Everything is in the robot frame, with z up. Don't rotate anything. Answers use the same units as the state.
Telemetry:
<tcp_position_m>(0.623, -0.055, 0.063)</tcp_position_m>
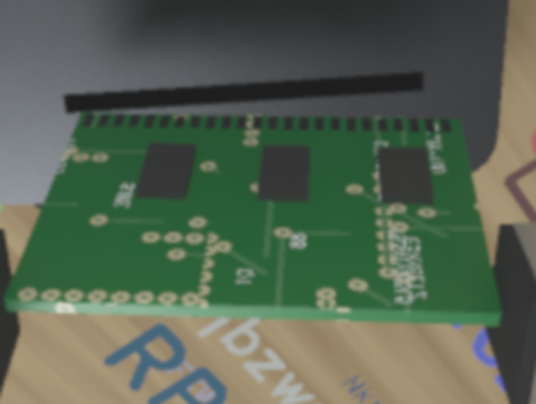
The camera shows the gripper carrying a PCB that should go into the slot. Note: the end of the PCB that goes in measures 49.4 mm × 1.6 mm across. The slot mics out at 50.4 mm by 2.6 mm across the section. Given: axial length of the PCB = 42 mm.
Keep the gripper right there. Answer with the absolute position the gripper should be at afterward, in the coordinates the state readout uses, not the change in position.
(0.623, -0.055, 0.063)
